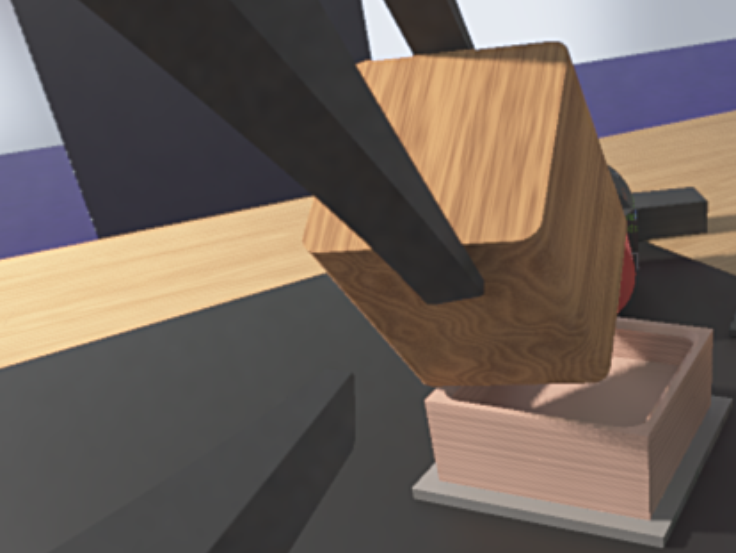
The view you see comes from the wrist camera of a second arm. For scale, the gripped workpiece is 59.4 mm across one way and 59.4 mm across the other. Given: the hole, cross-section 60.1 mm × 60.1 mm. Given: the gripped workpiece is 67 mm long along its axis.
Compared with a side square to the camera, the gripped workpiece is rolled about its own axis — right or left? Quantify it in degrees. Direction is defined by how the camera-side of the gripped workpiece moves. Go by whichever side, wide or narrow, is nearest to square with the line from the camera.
left, 32 degrees

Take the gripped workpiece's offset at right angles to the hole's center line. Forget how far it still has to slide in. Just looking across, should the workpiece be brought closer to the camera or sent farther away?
closer

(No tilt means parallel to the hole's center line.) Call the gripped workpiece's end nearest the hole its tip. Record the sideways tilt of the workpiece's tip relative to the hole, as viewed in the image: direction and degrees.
Right, 14°

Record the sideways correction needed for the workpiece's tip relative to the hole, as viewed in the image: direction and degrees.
Left, 14°

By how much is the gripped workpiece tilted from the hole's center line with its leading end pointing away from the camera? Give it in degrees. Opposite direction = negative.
31

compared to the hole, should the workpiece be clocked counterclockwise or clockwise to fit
clockwise

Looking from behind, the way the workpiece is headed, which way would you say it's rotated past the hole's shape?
Counterclockwise.

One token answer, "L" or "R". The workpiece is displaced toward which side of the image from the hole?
L

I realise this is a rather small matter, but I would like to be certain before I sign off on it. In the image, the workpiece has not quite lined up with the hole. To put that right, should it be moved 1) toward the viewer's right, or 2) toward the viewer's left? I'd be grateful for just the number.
1

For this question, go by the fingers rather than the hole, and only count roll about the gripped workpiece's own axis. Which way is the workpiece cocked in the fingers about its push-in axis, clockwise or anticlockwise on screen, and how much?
clockwise, 9°

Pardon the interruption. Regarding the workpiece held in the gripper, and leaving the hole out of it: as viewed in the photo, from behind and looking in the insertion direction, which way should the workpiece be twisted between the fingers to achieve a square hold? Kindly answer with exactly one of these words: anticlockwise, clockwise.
anticlockwise

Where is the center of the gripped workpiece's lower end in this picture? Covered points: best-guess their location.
(524, 298)

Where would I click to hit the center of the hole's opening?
(577, 362)

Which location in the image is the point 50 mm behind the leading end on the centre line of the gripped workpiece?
(463, 189)

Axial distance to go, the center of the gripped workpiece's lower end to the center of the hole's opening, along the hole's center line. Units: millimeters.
19.5 mm

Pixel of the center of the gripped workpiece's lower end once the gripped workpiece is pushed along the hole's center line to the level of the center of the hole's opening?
(530, 355)

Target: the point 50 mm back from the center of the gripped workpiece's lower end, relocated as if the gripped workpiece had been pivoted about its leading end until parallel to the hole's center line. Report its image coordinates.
(507, 128)
